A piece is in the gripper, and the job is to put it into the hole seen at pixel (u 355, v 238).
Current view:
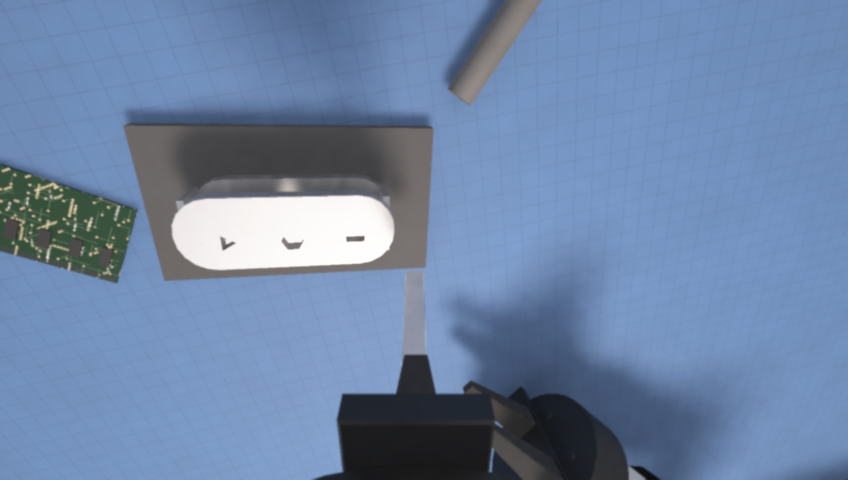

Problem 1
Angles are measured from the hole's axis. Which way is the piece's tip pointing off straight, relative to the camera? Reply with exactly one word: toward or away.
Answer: away
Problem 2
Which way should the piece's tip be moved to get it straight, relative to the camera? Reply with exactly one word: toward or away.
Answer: toward
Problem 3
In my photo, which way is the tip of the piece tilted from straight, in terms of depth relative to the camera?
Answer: Away from the camera
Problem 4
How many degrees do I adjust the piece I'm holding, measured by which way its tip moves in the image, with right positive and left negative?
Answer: -10°
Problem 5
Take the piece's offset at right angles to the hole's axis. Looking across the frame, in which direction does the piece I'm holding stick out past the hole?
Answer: To the right.
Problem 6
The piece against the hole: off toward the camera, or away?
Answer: away
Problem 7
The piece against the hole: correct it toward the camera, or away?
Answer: toward the camera
